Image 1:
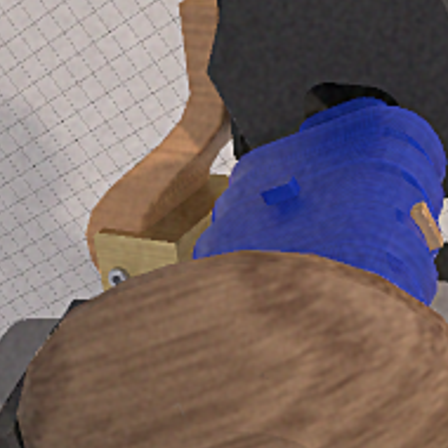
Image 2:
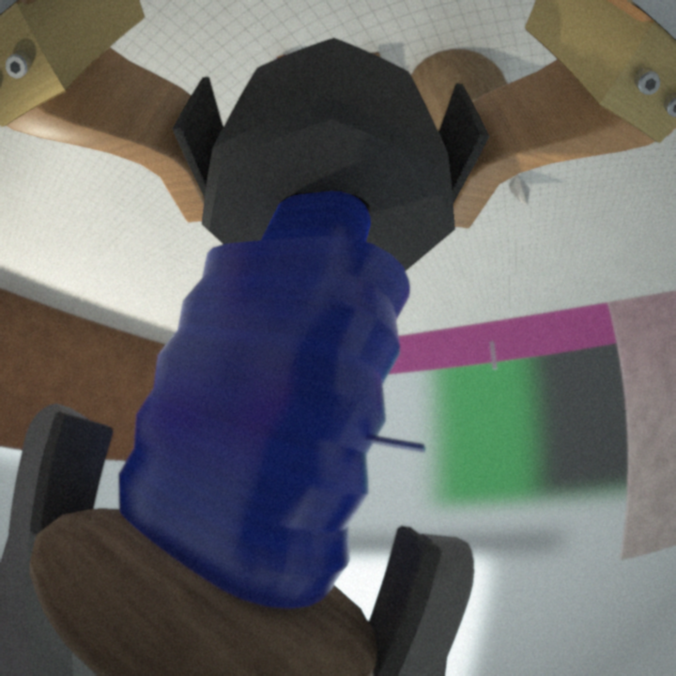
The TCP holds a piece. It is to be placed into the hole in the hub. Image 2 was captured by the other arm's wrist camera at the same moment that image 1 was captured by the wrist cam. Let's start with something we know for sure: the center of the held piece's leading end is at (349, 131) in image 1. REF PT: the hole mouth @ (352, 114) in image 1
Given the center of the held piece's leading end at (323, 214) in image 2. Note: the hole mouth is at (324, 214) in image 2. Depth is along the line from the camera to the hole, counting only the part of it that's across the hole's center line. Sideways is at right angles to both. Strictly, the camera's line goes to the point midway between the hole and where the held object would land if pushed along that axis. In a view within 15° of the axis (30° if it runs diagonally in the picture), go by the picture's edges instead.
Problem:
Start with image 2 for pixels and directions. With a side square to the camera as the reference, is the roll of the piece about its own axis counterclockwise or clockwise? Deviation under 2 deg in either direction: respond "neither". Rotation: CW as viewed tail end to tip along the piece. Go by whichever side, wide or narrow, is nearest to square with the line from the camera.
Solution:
counterclockwise
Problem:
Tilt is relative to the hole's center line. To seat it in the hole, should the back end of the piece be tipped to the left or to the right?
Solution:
right
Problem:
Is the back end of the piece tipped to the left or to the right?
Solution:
left
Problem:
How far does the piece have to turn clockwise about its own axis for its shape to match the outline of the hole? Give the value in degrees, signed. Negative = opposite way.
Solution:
+21
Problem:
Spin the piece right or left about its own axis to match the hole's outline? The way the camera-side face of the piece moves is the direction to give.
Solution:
right
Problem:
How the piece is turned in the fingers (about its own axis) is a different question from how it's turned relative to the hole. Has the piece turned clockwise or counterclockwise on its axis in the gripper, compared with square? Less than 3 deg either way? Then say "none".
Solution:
counterclockwise
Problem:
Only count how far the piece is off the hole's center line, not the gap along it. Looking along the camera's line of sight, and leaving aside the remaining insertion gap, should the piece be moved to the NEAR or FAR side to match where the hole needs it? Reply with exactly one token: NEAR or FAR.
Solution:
FAR
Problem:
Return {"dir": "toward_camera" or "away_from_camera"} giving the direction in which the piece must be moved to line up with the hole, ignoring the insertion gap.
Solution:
{"dir": "away_from_camera"}
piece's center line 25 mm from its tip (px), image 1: (322, 228)
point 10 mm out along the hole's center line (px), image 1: (326, 146)
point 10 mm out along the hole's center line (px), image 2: (322, 261)
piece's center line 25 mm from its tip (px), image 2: (270, 357)
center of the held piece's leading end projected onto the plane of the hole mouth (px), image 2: (323, 206)
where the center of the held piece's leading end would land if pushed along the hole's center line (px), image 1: (354, 125)
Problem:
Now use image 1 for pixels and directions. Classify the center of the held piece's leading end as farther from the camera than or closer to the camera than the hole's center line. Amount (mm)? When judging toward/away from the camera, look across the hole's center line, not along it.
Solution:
1.4 mm farther
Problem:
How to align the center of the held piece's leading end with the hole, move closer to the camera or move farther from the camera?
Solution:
closer
